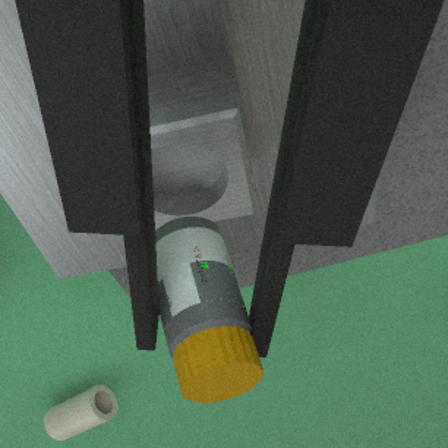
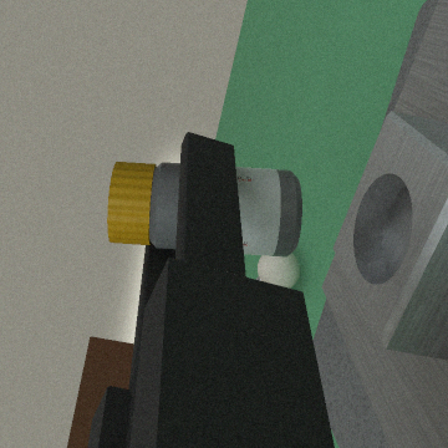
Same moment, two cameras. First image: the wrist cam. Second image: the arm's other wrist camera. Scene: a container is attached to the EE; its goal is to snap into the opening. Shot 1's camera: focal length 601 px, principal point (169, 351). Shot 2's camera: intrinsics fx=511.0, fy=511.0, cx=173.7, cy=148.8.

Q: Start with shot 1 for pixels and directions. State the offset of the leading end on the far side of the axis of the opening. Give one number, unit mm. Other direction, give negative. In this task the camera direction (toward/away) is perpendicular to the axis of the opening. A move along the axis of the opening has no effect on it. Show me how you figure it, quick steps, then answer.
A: Shot 1: leading end at (182, 239), opening at (180, 182)
Shot 2: leading end at (294, 213), opening at (380, 227)
Let g be the gap along the axis, d the offset away from shot 1's camera, and s the offset to the right in shot 1
s ≈ -0.1 mm
In shot 1 it looks 18.6 mm out along the axis: 0.7 g + 0.72 d = 18.6
In shot 2 it looks 0.9 mm across the axis (down is positive): -0.61 d + 0.79 s = 0.9
Solving: g = 28.2 mm, d = -1.6 mm
Answer: -1.6

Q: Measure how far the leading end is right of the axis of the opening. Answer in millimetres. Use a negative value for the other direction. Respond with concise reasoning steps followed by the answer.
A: Leading end at (182, 239), opening at (180, 182)
Gap along the axis ≈ 28.4 mm
Pushed straight in, it lands at (179, 178)
Its miss has a component of 0.2 px left
Scale that way ≈ 2.77 px/mm
Offset = 0.2 / 2.77 = 0.1 mm
Answer: -0.1

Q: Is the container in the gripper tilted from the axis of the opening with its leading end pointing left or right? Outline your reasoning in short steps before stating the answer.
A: Leading end at (182, 239)
50 mm back along its center line: (218, 368)
If it were straight, that would be at (187, 370)
The difference has a component of 31.3 px right
At about 3.39 px/mm, that's 31.3 / 3.39 = 9.2 mm
Its tail end leans asin(9.2 / 50) = 11° that way, so its leading end points left
Answer: left

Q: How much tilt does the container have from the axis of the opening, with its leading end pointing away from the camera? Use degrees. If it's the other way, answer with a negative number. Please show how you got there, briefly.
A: If it were straight, the container would be seen about 49° from end-on
It's seen about 51° from end-on
Its tail end leans 51 - 49 = 2° away from the camera, so its leading end points toward the camera
Answer: -2
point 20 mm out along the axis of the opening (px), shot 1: (181, 224)
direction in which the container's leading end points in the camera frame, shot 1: [-0.20, -0.85, 0.48]
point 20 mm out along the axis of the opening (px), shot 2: (319, 215)
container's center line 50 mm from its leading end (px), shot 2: (130, 202)
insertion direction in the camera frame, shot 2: [0.98, 0.20, 0.09]
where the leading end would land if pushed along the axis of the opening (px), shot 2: (381, 231)

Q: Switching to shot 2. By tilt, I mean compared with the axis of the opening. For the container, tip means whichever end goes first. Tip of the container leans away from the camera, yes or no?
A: No

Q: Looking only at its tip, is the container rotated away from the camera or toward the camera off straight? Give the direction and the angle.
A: Toward the camera, 7°
